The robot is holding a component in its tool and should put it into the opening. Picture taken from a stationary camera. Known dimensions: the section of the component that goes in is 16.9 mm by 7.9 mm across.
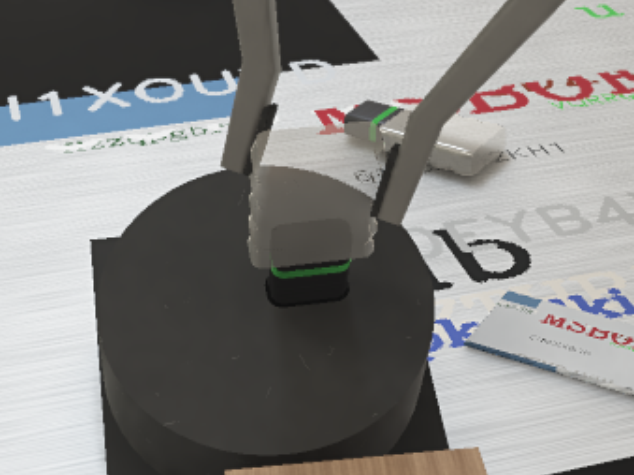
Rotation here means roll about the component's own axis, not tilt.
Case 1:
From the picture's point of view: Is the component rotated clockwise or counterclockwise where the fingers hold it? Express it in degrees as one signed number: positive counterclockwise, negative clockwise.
26.8

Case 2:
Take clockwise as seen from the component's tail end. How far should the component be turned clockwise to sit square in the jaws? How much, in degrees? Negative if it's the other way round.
26.8

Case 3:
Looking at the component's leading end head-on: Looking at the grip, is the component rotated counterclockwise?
no

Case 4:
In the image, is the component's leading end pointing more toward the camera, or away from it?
away
